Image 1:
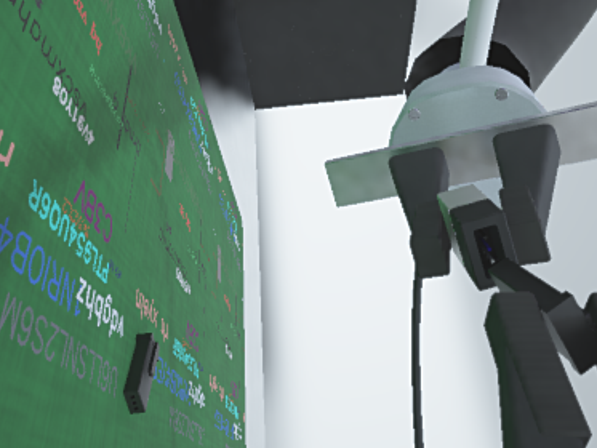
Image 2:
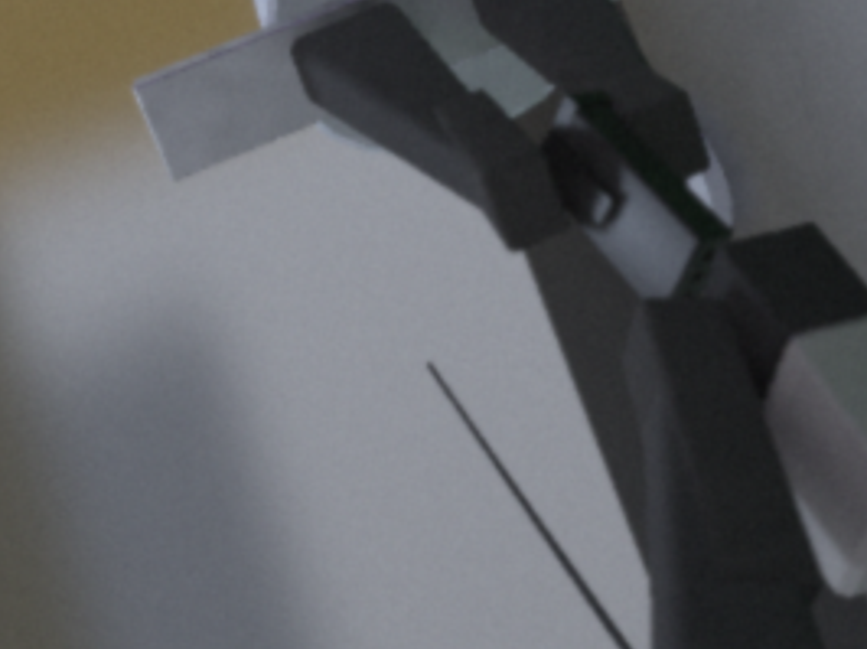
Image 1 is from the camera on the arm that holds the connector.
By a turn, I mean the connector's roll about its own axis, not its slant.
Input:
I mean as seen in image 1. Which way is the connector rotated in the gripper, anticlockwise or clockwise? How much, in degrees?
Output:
anticlockwise, 30°
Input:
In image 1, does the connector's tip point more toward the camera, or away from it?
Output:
away
